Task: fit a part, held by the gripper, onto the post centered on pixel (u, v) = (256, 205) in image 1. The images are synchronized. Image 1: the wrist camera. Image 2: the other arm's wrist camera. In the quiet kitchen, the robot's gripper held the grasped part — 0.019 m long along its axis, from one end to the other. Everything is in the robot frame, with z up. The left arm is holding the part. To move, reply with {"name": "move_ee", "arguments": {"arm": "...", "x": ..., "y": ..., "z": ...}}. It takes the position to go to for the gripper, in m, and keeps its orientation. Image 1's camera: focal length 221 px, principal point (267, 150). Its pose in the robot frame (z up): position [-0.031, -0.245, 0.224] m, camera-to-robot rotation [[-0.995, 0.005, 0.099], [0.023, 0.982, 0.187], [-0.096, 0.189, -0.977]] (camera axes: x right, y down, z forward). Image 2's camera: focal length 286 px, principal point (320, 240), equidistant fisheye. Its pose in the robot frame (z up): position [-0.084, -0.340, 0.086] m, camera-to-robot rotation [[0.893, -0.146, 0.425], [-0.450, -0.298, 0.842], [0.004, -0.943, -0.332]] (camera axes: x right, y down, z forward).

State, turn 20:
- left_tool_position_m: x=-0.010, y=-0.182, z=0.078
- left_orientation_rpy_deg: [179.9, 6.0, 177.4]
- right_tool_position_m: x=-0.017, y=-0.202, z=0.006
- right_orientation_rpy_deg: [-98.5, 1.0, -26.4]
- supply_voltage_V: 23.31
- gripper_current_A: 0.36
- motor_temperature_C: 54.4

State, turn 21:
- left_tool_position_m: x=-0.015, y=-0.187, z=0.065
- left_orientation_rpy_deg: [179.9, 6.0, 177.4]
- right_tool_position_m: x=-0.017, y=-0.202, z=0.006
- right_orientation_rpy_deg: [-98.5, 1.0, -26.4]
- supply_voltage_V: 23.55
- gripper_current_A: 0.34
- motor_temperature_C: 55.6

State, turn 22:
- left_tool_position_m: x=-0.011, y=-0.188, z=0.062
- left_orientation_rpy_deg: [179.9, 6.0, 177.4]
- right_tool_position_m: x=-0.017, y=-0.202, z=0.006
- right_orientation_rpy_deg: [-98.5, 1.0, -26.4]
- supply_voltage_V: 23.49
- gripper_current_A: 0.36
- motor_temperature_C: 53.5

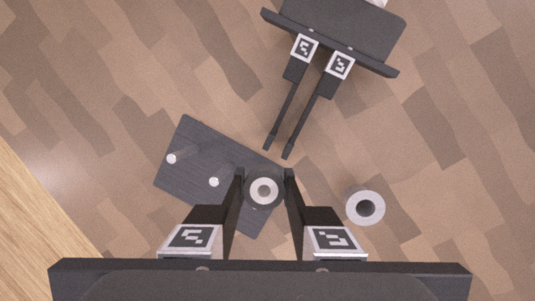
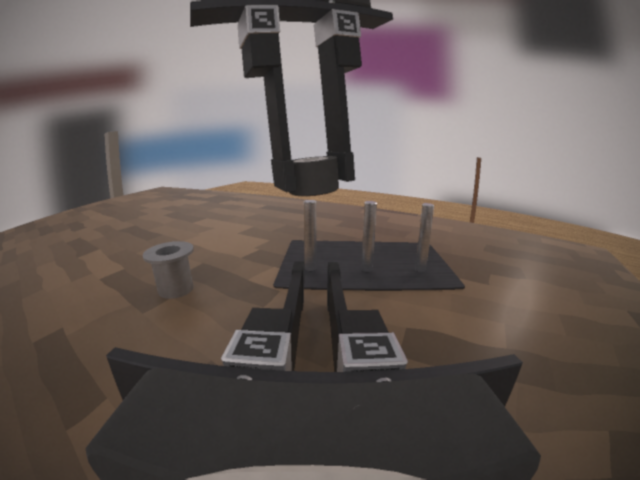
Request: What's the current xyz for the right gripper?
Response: x=-0.017, y=-0.202, z=0.006
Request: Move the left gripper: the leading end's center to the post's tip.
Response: {"name": "move_ee", "arguments": {"arm": "left", "x": -0.002, "y": -0.163, "z": 0.050}}
